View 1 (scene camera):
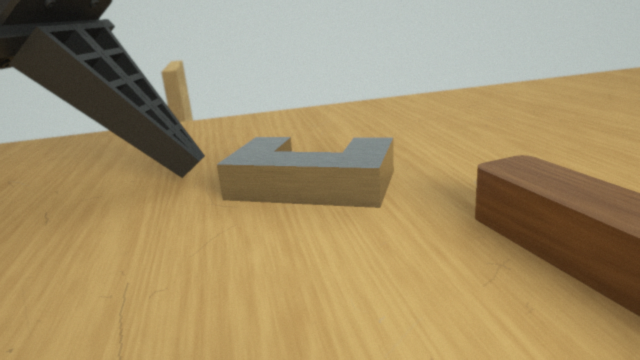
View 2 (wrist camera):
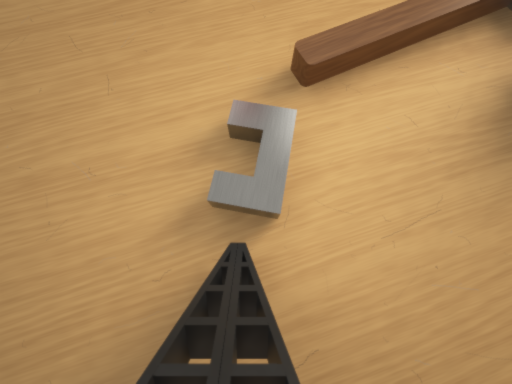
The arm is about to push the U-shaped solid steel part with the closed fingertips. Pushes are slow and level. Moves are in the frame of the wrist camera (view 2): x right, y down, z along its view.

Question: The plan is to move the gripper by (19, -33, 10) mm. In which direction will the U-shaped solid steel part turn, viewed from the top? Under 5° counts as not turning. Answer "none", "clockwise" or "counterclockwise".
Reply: counterclockwise

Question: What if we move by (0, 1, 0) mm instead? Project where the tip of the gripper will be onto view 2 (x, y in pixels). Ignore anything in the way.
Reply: (238, 254)

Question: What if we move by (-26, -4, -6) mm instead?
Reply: (191, 247)

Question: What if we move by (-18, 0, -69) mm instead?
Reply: (155, 320)
